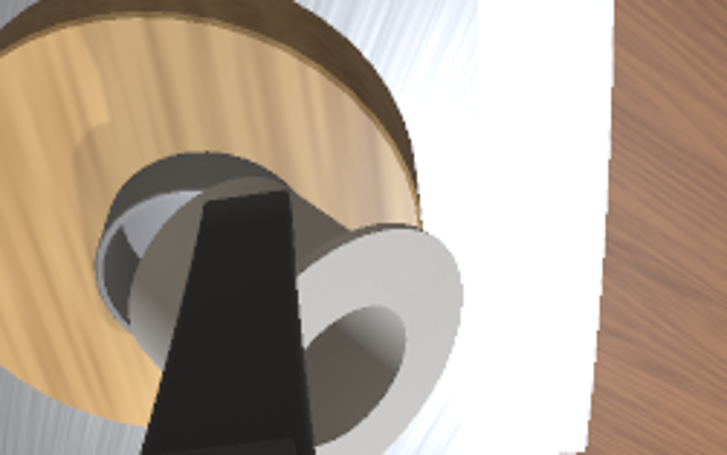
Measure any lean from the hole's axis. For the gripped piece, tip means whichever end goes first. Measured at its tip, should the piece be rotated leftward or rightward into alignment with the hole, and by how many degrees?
Rightward, 39°
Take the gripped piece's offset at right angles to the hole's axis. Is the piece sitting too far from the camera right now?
No
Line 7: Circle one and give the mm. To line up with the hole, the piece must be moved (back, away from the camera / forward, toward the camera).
Back, away from the camera, 14.2 mm
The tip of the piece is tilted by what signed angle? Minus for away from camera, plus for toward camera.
-9°
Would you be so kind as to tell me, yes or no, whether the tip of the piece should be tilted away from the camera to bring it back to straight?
No
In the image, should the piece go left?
Yes
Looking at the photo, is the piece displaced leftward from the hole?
No
